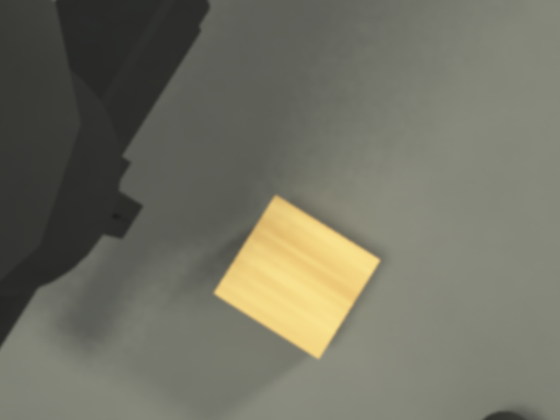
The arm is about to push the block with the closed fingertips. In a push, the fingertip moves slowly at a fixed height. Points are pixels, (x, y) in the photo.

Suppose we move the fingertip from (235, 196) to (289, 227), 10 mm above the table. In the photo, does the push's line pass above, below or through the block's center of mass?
Above it

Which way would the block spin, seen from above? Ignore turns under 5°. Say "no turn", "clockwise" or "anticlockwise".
clockwise
